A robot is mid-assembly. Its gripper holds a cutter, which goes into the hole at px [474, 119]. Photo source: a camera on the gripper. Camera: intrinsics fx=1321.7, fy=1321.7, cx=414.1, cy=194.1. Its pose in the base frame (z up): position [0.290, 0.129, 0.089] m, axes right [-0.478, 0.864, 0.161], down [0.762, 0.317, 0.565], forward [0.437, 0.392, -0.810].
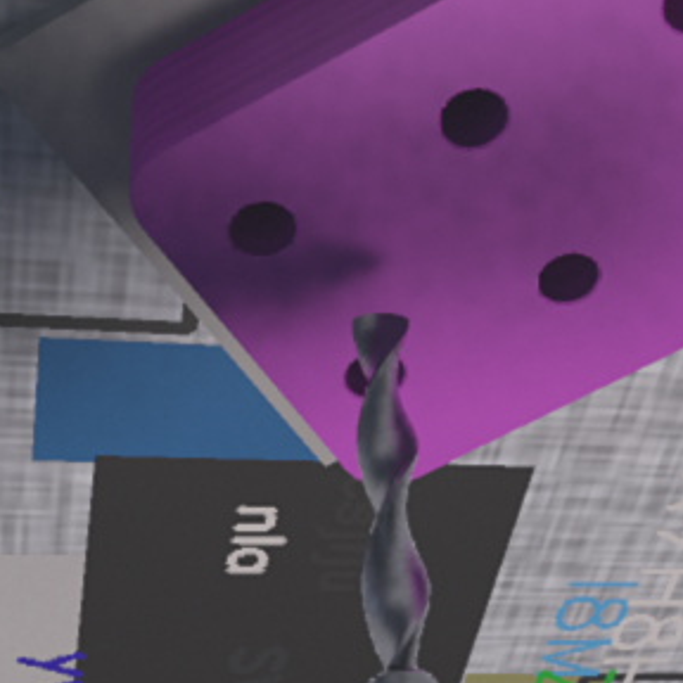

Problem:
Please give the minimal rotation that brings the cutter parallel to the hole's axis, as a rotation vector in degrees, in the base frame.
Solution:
[0, -11, 0]
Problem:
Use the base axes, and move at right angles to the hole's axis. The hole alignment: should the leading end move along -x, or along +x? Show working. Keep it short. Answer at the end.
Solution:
Move right ≈ 13.0 mm, along [-0.67, 0.74, 0.00]
Move farther from the camera ≈ -13.5 mm, along [0.74, 0.67, 0.00]
x: 13.0 × -0.67 + -13.5 × 0.74 = -18.7 mm
So: -x
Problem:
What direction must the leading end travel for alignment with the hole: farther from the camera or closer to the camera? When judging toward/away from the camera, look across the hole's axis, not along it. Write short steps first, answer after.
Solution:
Leading end at (380, 321), hole at (474, 119)
Gap along the axis ≈ 6.8 mm
Pushed straight in, it lands at (370, 274)
Its miss has a component of 119.6 px farther from the camera
Scale that way ≈ 8.85 px/mm
Offset = 119.6 / 8.85 = 13.5 mm
So: closer
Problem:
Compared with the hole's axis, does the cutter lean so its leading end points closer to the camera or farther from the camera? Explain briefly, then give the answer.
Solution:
If it were straight, the cutter would be seen about 41° from end-on
It's seen about 50° from end-on
Its back end leans 50 - 41 = 9° farther from the camera, so its leading end points closer to the camera
So: closer
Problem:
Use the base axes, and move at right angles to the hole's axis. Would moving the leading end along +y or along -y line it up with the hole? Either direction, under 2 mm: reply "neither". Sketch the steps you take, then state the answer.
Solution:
Move right ≈ 13.0 mm, along [-0.67, 0.74, 0.00]
Move farther from the camera ≈ -13.5 mm, along [0.74, 0.67, 0.00]
y: 13.0 × 0.74 + -13.5 × 0.67 = 0.6 mm
So: neither
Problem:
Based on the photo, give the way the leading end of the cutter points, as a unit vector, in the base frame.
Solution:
[-0.19, 0.00, -0.98]
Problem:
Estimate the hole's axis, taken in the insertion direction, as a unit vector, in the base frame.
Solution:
[0.00, 0.00, -1.00]
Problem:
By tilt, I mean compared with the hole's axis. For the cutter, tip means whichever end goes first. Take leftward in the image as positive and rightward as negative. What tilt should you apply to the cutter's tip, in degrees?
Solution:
8°
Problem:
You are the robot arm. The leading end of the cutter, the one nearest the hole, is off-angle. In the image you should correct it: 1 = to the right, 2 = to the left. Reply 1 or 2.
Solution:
2
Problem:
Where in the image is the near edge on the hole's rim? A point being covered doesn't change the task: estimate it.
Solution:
(467, 91)
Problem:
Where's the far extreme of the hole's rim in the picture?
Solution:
(481, 147)
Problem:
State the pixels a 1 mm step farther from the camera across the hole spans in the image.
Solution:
9.5
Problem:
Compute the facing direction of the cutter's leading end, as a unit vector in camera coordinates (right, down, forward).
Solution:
[-0.06, -0.70, 0.71]
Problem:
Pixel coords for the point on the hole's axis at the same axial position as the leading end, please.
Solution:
(490, 162)
